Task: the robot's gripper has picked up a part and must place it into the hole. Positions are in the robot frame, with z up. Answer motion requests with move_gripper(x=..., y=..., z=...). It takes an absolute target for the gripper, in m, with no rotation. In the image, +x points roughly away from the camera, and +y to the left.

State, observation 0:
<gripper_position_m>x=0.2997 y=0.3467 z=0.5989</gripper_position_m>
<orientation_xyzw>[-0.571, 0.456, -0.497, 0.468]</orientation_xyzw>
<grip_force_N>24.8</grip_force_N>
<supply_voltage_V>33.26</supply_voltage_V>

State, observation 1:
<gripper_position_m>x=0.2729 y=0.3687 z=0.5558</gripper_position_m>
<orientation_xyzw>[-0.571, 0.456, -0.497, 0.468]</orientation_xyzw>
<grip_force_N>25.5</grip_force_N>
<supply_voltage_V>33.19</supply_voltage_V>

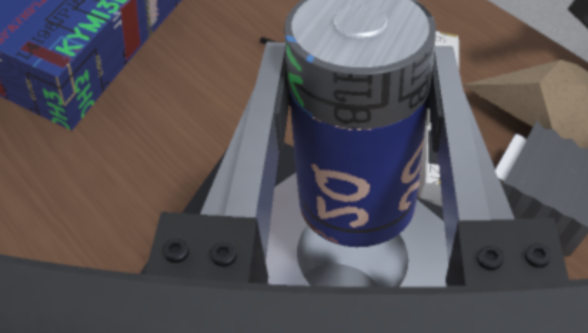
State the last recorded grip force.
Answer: 25.5 N
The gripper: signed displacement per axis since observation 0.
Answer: x=-0.0268 y=0.0220 z=-0.0431
